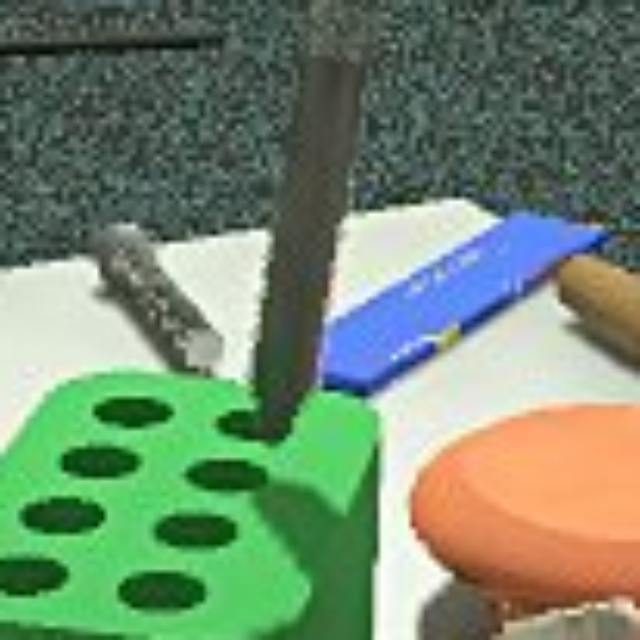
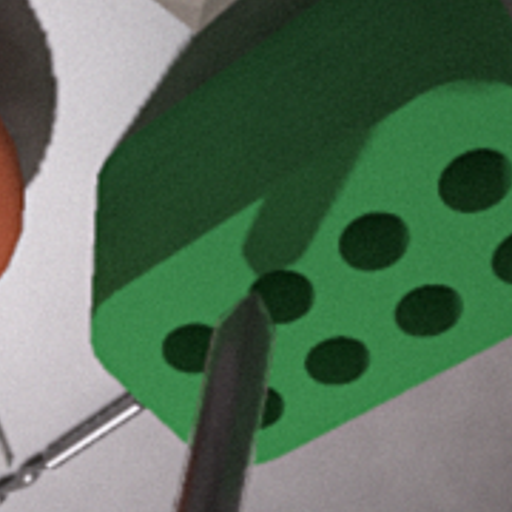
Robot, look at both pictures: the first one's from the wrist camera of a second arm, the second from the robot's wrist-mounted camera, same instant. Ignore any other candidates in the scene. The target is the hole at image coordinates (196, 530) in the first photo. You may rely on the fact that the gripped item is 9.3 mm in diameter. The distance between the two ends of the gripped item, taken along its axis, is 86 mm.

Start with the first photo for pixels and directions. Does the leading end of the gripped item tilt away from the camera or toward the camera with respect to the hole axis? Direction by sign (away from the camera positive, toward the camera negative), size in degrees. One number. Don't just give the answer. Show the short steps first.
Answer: If it were straight, the gripped item would be seen about 66° from end-on
It's seen about 74° from end-on
Its rear end leans 74 - 66 = 8° away from the camera, so its leading end points toward the camera
Answer: -8
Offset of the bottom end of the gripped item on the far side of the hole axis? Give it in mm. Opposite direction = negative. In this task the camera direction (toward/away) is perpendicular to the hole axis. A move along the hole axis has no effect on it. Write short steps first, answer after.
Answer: The first photo: leading end at [270, 448], hole at [196, 530]
The second photo: leading end at [253, 296], hole at [374, 242]
Let g be the gap along the axis, d the offset away from the first photo's camera, and s the offset to the right in the first photo
s ≈ 9.3 mm
In the first photo it looks 10.5 mm out along the axis: 0.9 g + 0.43 d - 0.01 s = 10.5
In the second photo it looks -19.2 mm across the axis (right is positive): -0.83 d - 0.56 s = -19.2
Solving: g = 3.7 mm, d = 16.9 mm
Answer: 16.9
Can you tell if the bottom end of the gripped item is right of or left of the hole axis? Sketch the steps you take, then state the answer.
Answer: Leading end at [270, 448], hole at [196, 530]
Gap along the axis ≈ 3.7 mm
Pushed straight in, it lands at [270, 474]
Its miss has a component of 74.0 px right
Scale that way ≈ 7.99 px/mm
Offset = 74.0 / 7.99 = 9.3 mm
Answer: right
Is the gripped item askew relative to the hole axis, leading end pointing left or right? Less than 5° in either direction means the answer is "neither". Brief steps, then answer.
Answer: Leading end at [270, 448]
50 mm back along its center line: [336, 46]
If it were straight, that would be at [277, 51]
The difference has a component of 60.2 px right
At about 8.48 px/mm, that's 60.2 / 8.48 = 7.1 mm
Its rear end leans asin(7.1 / 50) = 8° that way, so its leading end points left
Answer: left
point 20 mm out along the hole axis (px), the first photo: [195, 377]
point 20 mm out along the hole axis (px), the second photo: [391, 329]
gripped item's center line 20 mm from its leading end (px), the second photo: [234, 385]
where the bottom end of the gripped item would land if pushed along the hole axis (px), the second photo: [251, 281]
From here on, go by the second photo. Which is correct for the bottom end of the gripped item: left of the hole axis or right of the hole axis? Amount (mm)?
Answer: left, 19.0 mm
